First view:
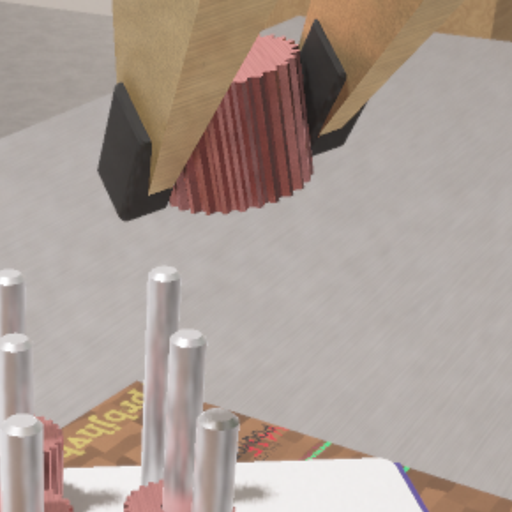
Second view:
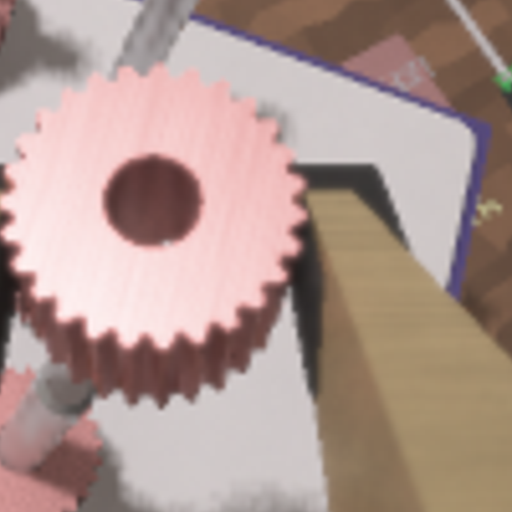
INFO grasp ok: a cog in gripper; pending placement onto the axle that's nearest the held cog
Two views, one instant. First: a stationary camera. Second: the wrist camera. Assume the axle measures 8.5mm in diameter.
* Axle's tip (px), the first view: [218, 414]
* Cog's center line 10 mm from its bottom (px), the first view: [230, 129]
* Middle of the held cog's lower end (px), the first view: [238, 182]
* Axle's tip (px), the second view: [68, 383]
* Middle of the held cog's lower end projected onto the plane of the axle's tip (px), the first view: [222, 413]

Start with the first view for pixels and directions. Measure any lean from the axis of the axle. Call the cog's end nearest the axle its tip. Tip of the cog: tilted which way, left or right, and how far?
12° to the right
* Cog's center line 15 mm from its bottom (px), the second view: [153, 229]
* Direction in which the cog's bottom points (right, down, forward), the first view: [0.20, 0.81, 0.55]
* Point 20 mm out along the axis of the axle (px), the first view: [224, 322]
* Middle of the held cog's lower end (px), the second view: [153, 280]
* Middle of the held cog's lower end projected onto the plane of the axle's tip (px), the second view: [74, 383]

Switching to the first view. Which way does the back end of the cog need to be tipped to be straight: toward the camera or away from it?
The back end needs to be tipped away from the camera.

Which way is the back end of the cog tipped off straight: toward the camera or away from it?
The back end is tipped toward the camera.
